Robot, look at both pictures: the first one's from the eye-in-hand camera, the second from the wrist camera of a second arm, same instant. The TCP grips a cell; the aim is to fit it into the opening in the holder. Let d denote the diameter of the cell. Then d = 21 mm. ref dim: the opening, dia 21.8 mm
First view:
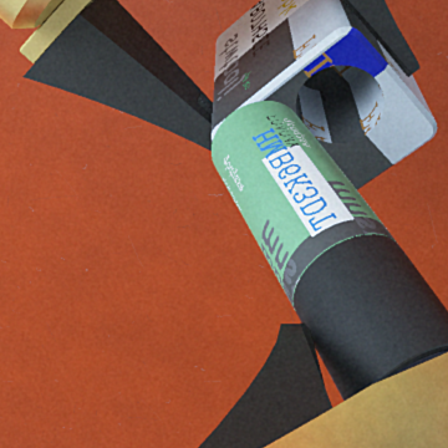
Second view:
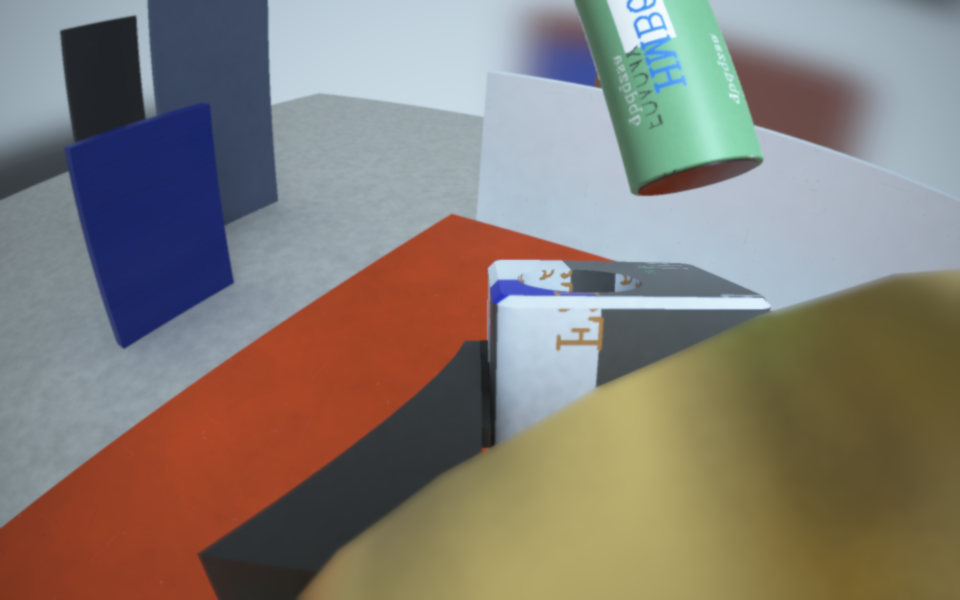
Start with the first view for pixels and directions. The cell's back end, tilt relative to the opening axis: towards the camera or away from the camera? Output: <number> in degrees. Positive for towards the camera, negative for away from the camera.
-5
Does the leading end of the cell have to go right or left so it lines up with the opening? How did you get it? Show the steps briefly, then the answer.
Tip at (256,142), opening at (340,105)
Gap along the axis ≈ 18.1 mm
Pushed straight in, it lands at (254,103)
Its miss has a component of 84.3 px left
Scale that way ≈ 4.16 px/mm
Offset = 84.3 / 4.16 = 20.3 mm
So: right
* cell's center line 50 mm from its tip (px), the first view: (361,301)
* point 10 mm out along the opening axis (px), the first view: (346,126)
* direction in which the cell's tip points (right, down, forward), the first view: [-0.31, -0.67, 0.67]
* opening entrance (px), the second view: (579,279)
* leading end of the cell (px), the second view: (698,179)
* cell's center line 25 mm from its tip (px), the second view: (651,31)
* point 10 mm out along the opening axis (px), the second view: (581,221)
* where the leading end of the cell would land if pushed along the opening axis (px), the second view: (690,298)
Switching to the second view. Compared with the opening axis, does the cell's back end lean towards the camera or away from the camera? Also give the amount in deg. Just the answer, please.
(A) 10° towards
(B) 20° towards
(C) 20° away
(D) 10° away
D
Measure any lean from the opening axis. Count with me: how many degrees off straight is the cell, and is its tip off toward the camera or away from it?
10 degrees, toward the camera.
